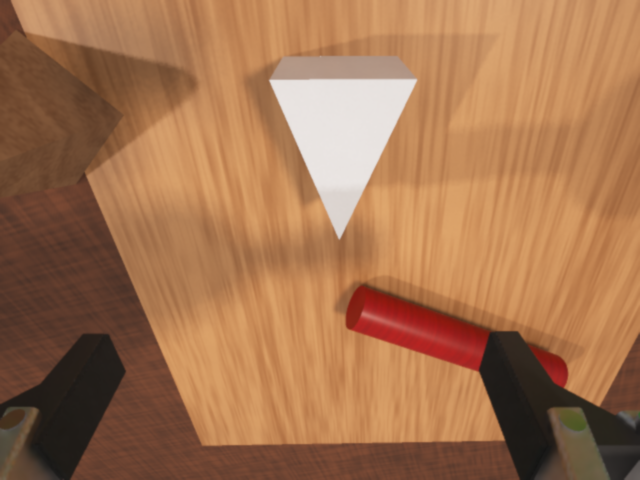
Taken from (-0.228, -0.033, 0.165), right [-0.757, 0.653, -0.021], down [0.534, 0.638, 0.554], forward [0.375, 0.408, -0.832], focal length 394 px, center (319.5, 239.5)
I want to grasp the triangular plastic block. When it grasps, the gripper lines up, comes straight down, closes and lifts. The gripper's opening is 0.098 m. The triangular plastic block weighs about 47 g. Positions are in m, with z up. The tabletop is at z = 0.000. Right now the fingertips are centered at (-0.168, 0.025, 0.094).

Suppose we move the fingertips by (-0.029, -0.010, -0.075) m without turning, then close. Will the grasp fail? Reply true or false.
false
